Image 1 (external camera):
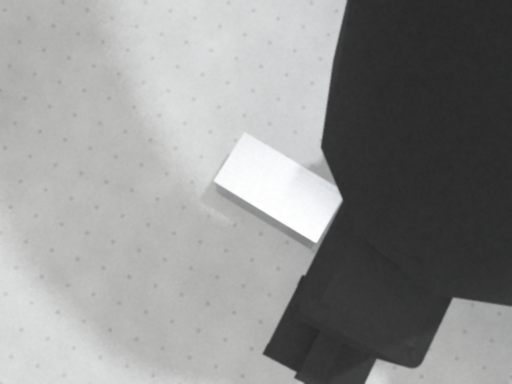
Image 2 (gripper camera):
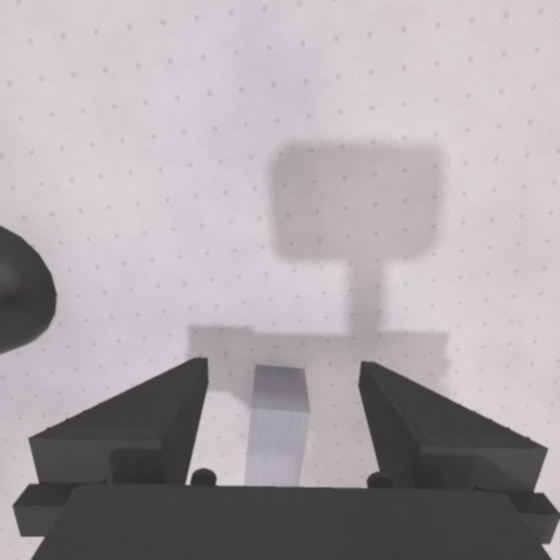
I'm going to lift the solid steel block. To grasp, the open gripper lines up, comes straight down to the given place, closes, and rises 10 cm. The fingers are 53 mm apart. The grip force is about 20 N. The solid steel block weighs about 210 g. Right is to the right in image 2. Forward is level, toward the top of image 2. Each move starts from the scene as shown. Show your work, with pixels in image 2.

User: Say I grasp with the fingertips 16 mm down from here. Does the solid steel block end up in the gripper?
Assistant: Open fingertips: (215, 347) and (350, 350)
Their height above the table: 11 mm
Way in: clear.
Between the pads: nothing. They close 9 mm to the side of it.
Answer: No

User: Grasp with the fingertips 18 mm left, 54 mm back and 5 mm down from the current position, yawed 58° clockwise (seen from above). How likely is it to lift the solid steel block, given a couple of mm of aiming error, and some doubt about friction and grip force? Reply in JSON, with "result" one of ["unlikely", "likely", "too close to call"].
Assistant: Open fingertips: (204, 433) and (273, 519)
Their height above the table: 22 mm
Way in: clear.
The fingers overlap it by 7 mm from their tips.
They meet a corner or a slope.
That's too steep for friction to hold.
Answer: {"result": "unlikely"}
